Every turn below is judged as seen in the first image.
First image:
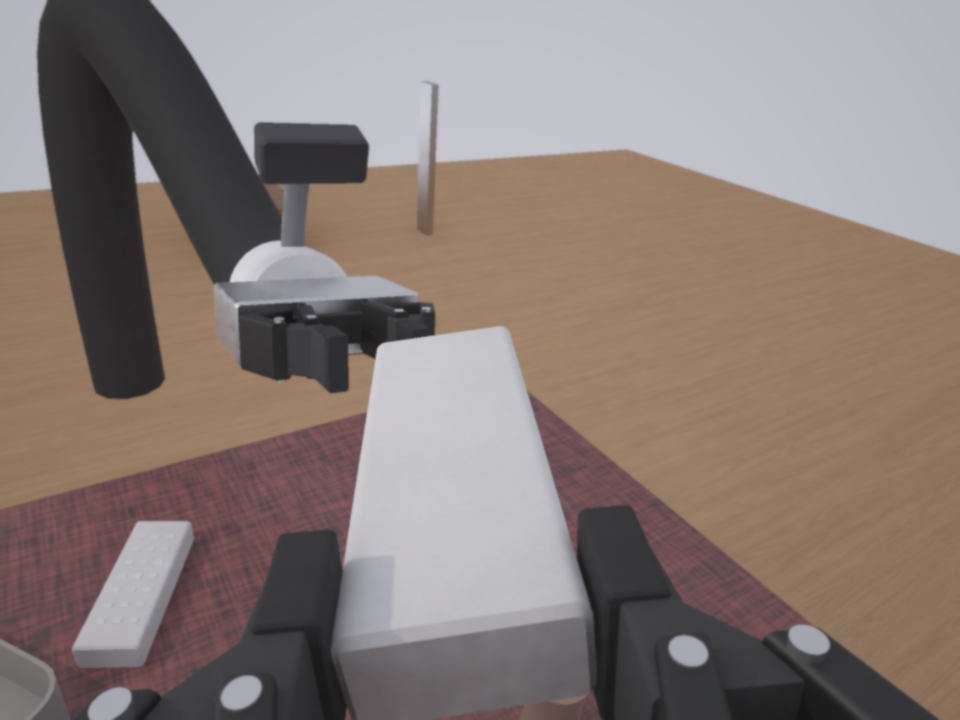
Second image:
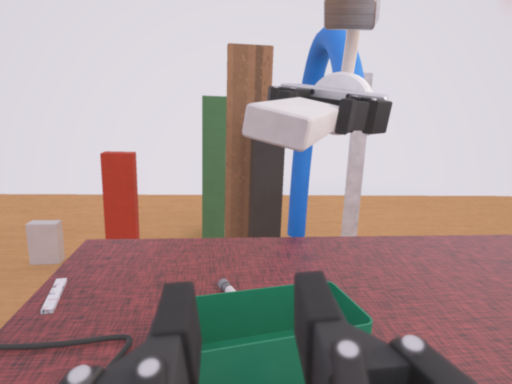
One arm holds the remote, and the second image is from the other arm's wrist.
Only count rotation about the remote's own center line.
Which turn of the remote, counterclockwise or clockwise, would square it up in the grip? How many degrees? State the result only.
Clockwise, 5 deg
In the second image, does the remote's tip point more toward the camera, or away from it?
Toward
